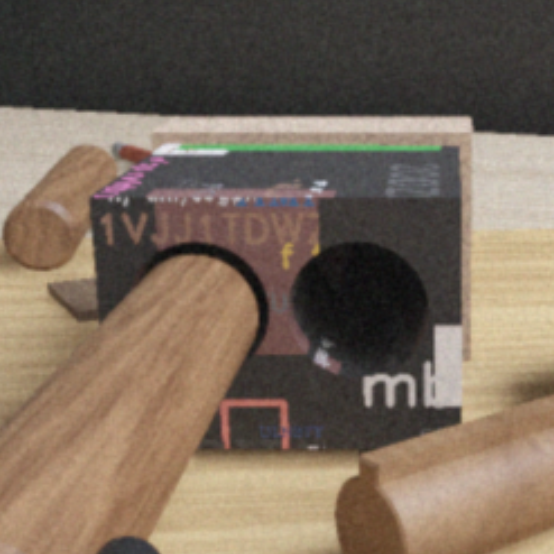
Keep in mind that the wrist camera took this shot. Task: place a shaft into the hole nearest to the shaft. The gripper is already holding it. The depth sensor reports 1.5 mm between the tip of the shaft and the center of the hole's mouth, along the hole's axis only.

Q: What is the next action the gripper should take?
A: It's lined up and straight, so guide it straight in.
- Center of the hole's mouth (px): x=199, y=310
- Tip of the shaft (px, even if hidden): x=198, y=312
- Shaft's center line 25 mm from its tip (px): x=167, y=354
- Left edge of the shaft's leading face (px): x=148, y=312
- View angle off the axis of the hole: 20 degrees
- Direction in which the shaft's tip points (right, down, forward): [0.01, -0.28, 0.96]
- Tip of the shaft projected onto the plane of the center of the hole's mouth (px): x=199, y=310
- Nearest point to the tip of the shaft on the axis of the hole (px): x=197, y=312
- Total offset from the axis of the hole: 0.1 mm
